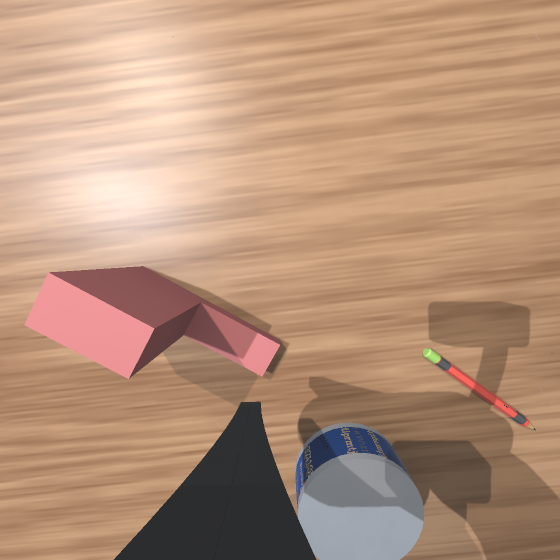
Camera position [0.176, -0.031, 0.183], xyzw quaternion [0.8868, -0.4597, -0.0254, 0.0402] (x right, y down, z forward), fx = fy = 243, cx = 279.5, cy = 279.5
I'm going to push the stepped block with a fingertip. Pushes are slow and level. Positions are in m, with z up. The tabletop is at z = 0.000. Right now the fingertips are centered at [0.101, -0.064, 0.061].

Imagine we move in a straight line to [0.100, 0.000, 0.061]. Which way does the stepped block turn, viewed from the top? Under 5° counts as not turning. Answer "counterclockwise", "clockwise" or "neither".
neither

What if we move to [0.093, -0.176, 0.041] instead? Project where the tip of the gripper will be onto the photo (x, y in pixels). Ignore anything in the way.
[392, 494]

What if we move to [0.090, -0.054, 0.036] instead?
[233, 387]

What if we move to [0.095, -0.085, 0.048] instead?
[276, 421]

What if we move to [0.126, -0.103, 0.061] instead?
[337, 411]
